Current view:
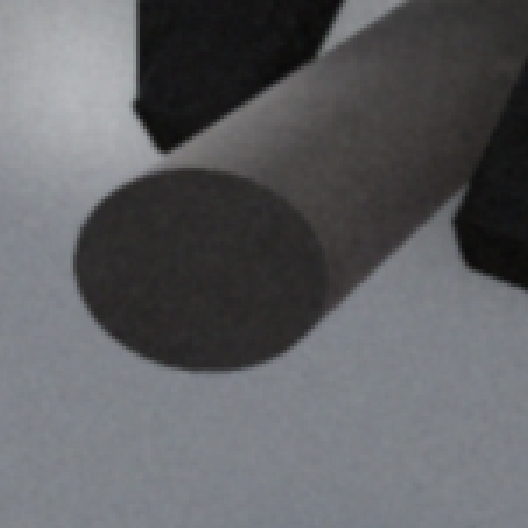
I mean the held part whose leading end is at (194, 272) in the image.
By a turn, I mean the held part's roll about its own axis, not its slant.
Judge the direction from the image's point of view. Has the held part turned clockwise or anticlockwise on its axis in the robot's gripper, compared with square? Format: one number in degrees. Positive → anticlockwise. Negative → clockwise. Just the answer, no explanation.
31
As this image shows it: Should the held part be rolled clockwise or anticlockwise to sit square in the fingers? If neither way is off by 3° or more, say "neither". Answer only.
Clockwise
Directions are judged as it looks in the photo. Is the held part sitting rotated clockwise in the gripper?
No
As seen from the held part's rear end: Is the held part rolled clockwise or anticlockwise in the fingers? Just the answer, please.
Clockwise
